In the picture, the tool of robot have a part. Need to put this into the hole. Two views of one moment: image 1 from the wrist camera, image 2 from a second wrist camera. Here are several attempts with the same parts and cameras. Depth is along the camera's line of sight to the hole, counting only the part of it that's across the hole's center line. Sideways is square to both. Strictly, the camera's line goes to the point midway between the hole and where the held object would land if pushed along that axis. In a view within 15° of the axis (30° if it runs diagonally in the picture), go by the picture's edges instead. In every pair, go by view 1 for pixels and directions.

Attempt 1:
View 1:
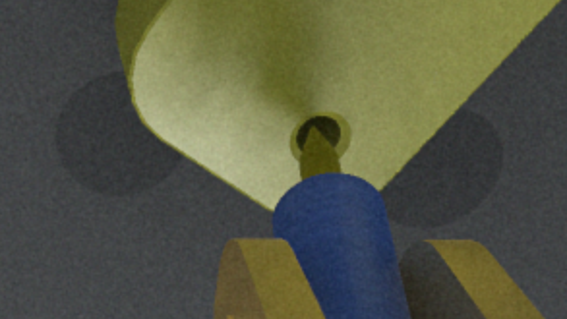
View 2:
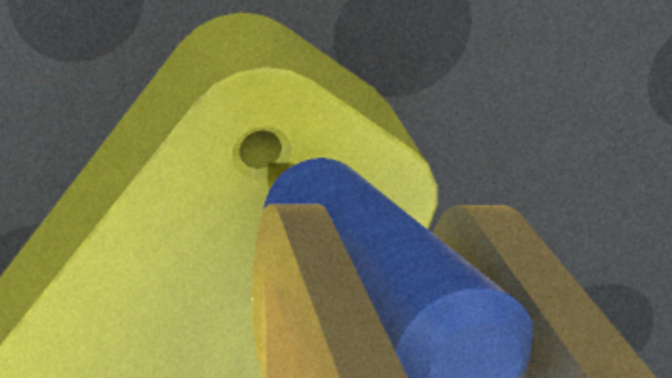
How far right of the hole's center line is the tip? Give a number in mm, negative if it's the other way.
0

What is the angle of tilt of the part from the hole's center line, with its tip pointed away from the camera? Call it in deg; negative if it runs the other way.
-5

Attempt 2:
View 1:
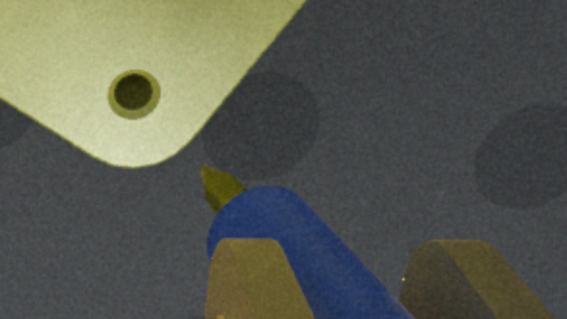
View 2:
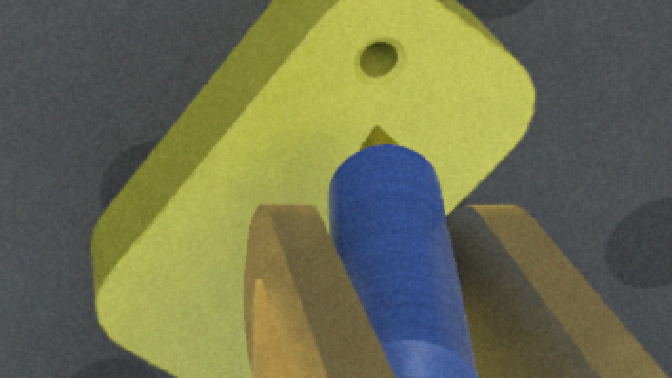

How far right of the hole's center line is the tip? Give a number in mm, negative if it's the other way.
5

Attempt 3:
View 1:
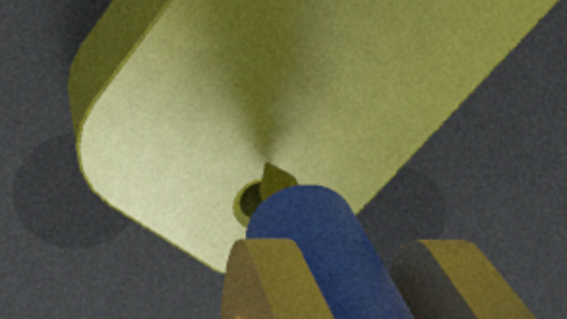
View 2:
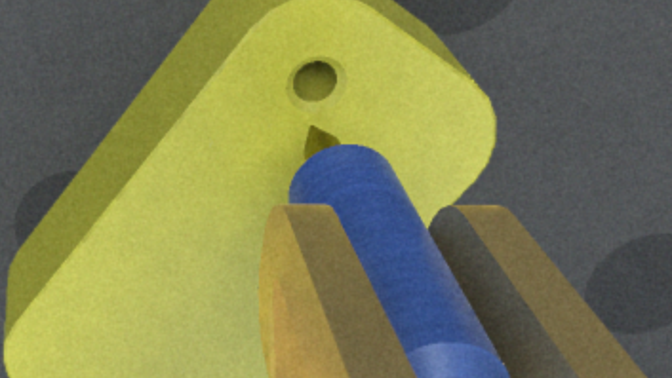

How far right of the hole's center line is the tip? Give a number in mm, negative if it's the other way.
2

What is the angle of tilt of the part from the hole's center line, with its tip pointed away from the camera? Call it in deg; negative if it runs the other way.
0

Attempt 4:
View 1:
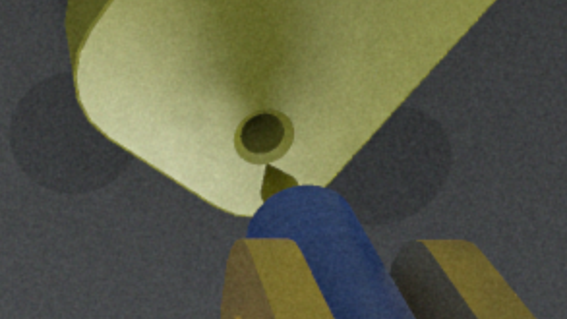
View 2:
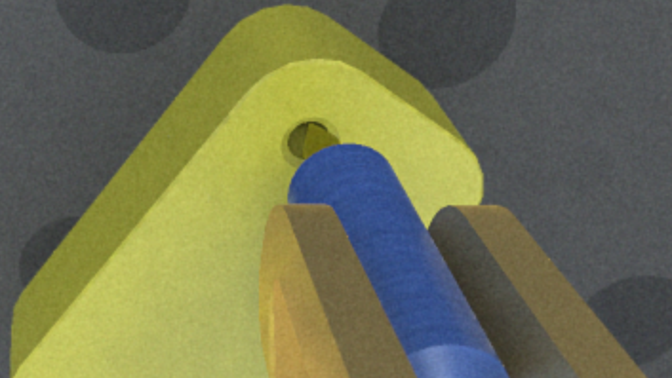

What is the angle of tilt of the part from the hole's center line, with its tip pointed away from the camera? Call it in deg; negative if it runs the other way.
0

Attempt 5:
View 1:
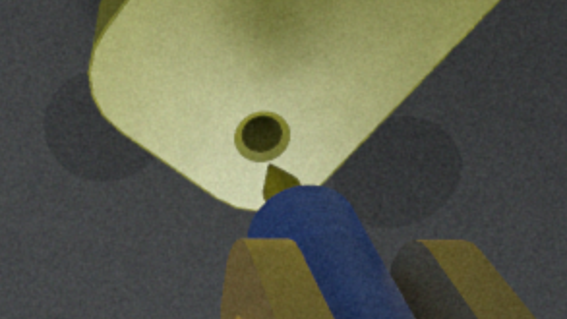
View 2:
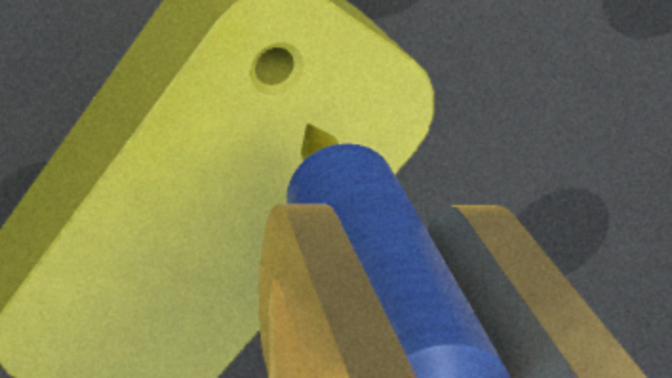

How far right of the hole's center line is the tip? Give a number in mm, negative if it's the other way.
0

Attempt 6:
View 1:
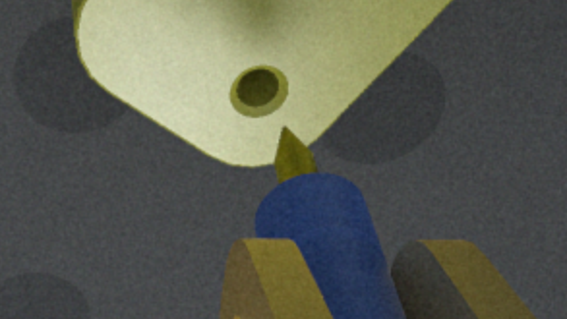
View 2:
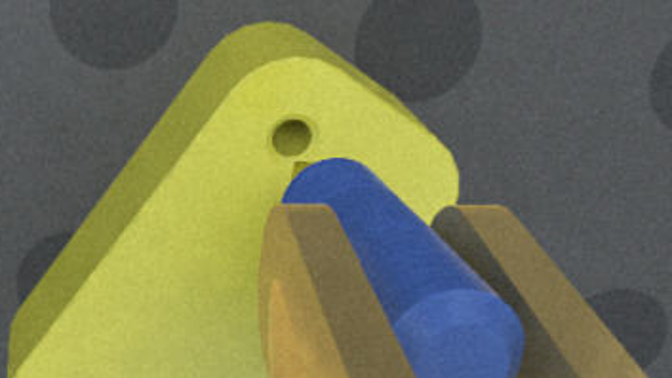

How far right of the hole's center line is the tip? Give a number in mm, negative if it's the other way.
1

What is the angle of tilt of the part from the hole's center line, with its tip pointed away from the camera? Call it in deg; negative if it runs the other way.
-3
